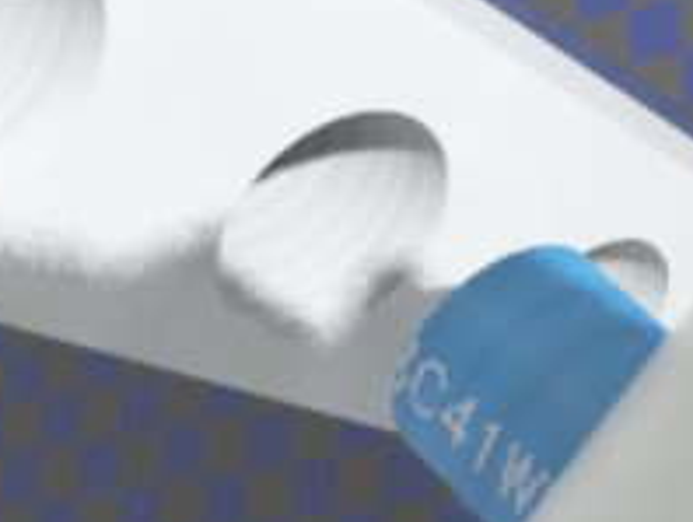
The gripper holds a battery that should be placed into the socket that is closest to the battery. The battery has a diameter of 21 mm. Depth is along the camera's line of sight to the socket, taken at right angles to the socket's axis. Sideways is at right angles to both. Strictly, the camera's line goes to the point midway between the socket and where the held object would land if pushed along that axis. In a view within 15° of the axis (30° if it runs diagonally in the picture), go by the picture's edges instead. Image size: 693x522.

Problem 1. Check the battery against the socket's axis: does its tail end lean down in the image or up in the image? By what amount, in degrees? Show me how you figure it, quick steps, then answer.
Tip at (496, 348)
10 mm back along its center line: (572, 421)
If it were straight, that would be at (573, 420)
The difference has a component of 1.4 px down in the image
At about 12.63 px/mm, that's 1.4 / 12.63 = 0.1 mm
Its tail end leans asin(0.1 / 10) = 1° that way, so its tip points up in the image
Answer: Down, 1°
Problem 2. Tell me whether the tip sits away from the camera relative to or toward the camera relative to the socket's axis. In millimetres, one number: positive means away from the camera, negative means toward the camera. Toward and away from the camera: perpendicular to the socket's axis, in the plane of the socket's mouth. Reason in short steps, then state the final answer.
Tip at (496, 348), socket at (337, 227)
Gap along the axis ≈ 19.0 mm
Pushed straight in, it lands at (361, 221)
Its miss has a component of 12.1 px away from the camera
Scale that way ≈ 7.57 px/mm
Offset = 12.1 / 7.57 = 1.6 mm
Answer: +1.6
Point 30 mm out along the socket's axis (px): (558, 437)
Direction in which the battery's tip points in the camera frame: [-0.67, -0.60, 0.44]
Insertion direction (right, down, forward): [-0.68, -0.59, 0.44]
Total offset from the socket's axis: 2.4 mm
